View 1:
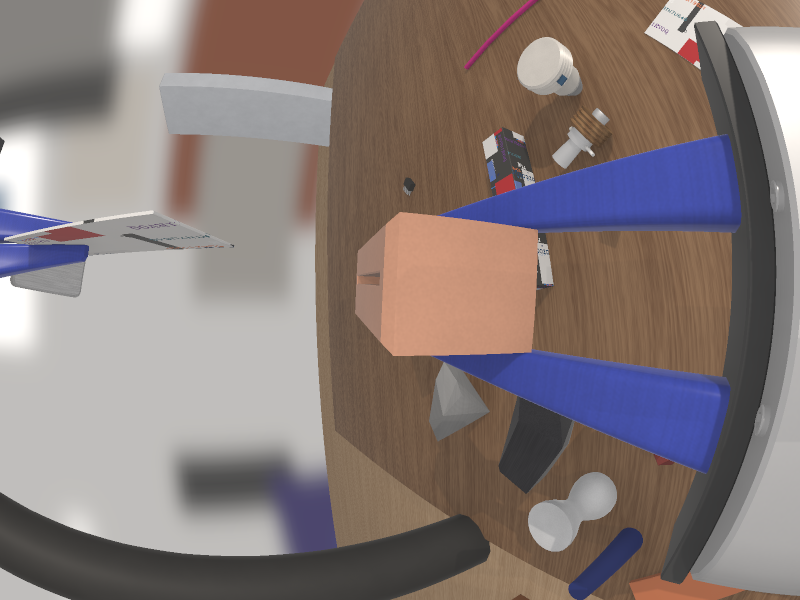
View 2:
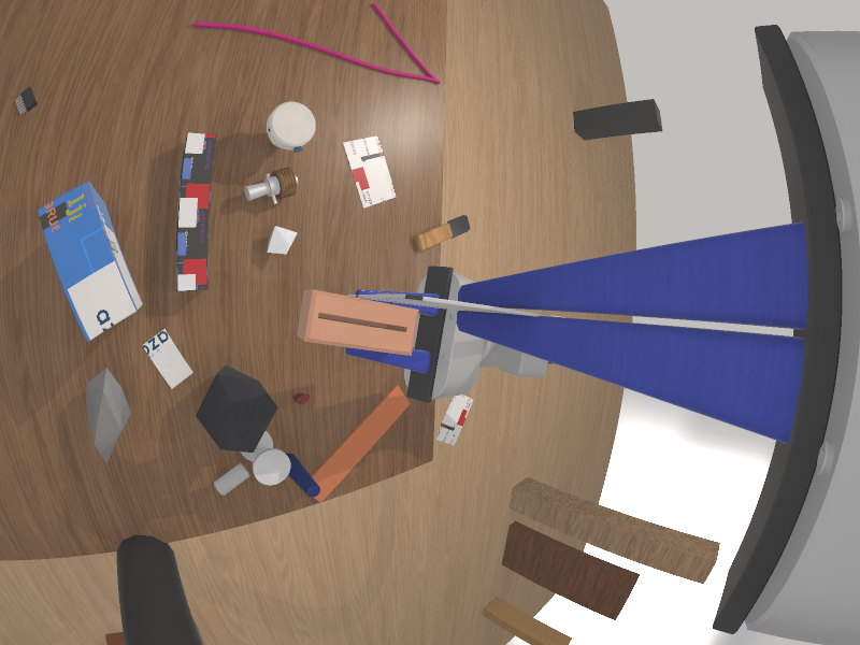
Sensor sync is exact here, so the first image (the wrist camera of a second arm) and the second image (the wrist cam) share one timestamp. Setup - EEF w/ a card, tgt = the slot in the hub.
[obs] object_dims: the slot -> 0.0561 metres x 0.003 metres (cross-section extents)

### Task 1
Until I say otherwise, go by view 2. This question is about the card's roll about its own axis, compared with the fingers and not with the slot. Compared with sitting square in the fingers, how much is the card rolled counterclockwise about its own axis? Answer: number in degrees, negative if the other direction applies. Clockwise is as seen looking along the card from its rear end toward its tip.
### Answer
-4
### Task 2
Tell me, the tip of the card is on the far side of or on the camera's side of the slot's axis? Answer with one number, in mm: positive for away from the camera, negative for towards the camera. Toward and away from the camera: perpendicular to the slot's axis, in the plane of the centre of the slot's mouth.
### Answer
0.7
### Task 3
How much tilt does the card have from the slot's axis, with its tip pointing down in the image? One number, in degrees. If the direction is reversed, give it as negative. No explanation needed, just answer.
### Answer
-1
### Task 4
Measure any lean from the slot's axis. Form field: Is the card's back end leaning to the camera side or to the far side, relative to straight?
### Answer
The back end leans 8° to the camera side.
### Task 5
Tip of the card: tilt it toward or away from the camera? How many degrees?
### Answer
Toward, 8°
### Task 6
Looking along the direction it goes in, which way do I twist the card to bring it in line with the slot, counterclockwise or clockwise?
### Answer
Twist it 3° clockwise.
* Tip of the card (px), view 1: (202, 232)
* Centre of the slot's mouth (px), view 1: (365, 279)
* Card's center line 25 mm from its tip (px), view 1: (143, 236)
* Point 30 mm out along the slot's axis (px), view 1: (268, 275)
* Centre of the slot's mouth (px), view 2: (364, 323)
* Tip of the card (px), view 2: (406, 303)
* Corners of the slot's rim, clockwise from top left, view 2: (319, 312), (407, 327), (406, 332), (318, 318)
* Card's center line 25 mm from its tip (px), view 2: (425, 304)
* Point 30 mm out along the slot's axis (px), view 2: (382, 327)
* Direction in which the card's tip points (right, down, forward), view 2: [-0.36, -0.07, 0.93]
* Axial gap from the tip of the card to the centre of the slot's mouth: 53.1 mm
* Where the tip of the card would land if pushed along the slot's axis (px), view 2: (368, 301)
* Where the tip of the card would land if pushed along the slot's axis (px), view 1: (367, 237)
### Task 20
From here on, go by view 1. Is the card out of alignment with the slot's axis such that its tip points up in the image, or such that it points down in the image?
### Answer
Up
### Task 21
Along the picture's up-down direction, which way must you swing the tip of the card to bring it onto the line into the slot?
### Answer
Downward
